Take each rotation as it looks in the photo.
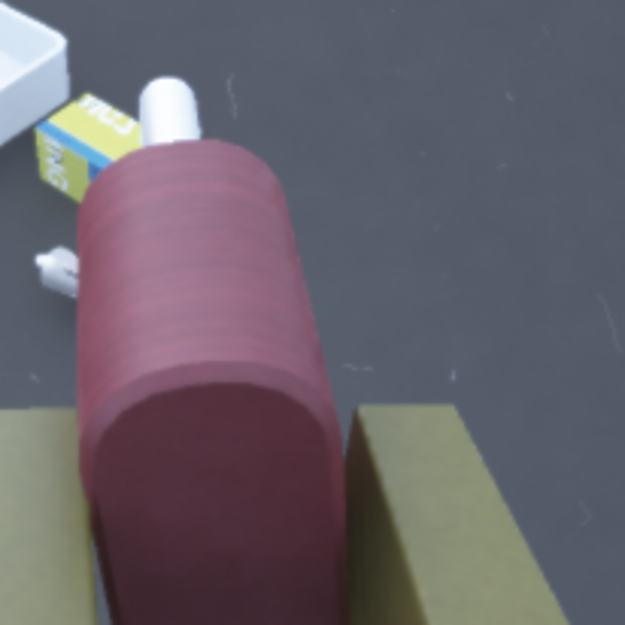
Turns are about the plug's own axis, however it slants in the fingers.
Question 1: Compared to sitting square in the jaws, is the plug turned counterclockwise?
yes

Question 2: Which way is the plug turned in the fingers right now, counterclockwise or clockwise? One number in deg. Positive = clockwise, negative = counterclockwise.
-10.1
